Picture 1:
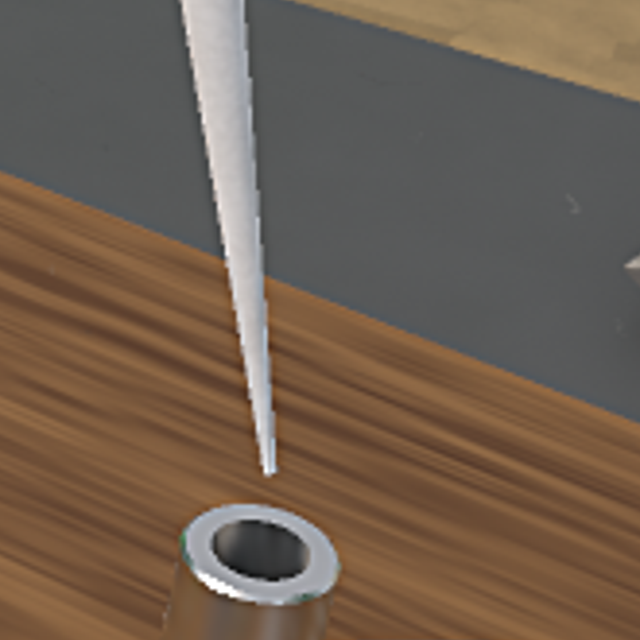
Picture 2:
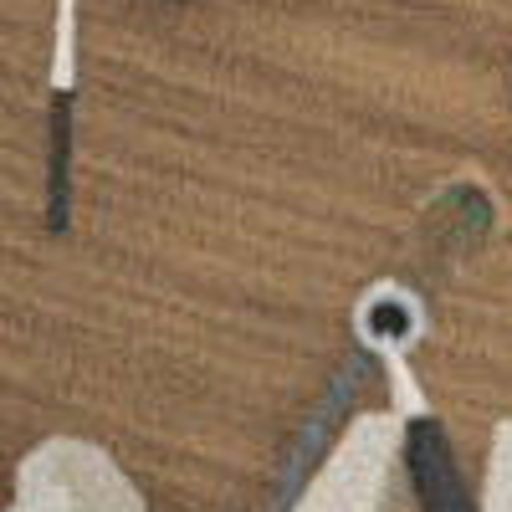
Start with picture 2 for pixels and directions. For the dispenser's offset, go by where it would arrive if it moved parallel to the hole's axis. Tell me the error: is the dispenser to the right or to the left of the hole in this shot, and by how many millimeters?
To the right, 1 millimeter

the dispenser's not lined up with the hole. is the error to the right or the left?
to the right

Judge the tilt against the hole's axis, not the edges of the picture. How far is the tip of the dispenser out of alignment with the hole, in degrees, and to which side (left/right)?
16.2 degrees, left

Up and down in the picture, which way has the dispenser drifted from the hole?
Down
